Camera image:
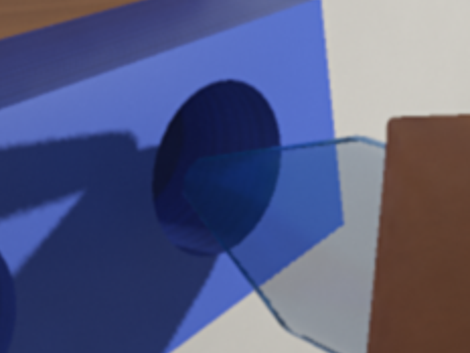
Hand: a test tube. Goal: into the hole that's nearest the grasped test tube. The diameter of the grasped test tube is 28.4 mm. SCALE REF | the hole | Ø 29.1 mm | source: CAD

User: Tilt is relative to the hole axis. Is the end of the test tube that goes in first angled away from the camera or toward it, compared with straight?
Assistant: toward
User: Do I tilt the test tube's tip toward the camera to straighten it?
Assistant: No.
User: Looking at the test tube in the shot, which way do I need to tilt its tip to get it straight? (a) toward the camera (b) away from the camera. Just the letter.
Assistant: b
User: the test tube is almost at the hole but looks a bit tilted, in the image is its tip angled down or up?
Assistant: its tip is angled up.
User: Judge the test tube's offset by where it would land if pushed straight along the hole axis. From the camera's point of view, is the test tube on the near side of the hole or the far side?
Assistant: The near side.
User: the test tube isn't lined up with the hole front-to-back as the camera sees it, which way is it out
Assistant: forward, toward the camera
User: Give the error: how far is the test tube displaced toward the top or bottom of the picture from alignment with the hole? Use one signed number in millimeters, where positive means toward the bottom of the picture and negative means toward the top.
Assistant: +2.7 mm
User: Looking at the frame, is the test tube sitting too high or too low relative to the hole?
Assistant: Too low
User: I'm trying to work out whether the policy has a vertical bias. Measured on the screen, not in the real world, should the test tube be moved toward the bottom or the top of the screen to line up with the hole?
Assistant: Top
